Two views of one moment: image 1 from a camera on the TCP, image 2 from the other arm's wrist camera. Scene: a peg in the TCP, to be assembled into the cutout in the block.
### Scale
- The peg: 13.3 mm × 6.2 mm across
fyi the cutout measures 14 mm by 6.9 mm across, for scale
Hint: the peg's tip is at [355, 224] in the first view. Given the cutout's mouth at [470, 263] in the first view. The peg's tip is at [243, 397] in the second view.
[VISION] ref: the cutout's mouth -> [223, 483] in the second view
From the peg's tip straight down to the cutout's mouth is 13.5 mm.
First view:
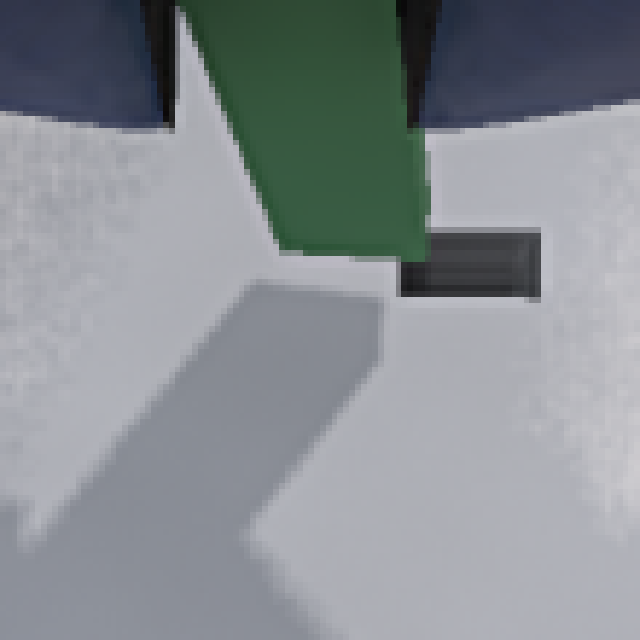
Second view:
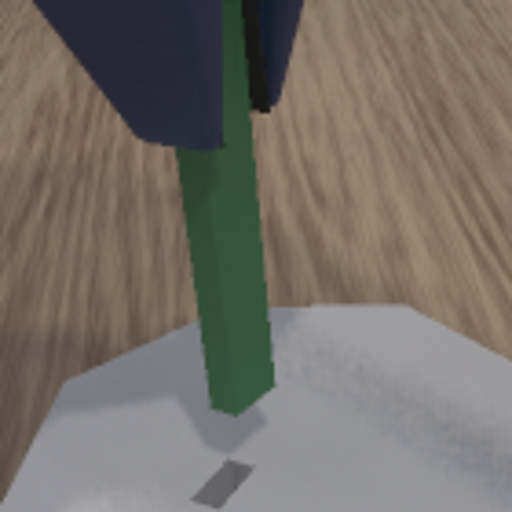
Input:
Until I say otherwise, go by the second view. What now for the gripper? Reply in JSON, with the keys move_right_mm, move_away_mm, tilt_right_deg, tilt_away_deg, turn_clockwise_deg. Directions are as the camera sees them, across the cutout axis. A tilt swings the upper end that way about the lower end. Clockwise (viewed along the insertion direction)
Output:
{"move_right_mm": -7.4, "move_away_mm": -9.2, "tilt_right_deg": -3, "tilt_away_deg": -4, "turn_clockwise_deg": -4}
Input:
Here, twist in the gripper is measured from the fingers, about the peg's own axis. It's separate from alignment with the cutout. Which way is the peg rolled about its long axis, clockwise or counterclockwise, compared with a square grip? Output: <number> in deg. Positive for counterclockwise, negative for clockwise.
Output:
-5
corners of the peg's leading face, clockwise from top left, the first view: [286, 188], [430, 196], [425, 261], [280, 253]
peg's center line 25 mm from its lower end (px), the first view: [335, 140]
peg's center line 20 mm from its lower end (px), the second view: [233, 305]
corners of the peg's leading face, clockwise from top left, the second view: [211, 408], [250, 379], [275, 386], [236, 416]
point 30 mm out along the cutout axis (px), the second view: [196, 359]
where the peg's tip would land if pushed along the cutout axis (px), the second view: [253, 449]
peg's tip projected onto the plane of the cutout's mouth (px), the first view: [351, 261]
